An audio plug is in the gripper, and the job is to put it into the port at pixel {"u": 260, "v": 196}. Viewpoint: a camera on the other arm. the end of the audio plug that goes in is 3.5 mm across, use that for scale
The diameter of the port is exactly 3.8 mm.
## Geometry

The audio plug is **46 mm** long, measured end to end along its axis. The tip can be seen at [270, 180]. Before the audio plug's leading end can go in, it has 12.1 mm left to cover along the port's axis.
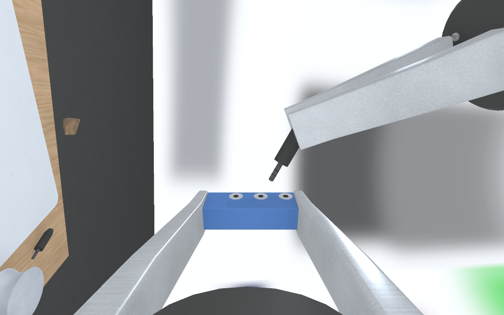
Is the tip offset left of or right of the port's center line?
Right
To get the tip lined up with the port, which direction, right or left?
Left
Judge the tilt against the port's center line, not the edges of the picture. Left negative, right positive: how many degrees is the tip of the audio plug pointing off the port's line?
-28°
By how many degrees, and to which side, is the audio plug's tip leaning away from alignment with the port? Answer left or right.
28 degrees, left
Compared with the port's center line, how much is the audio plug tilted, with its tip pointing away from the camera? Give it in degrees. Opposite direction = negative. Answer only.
-9
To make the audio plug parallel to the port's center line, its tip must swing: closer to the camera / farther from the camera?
Farther
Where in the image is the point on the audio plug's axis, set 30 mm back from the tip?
[293, 141]
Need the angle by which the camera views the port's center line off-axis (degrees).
62°
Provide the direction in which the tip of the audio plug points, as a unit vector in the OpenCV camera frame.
[-0.48, 0.86, 0.17]
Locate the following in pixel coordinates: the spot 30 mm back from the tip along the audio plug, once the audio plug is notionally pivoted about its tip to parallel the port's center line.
[271, 137]
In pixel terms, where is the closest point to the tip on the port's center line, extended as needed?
[261, 180]
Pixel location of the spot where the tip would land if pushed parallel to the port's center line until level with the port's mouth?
[270, 196]
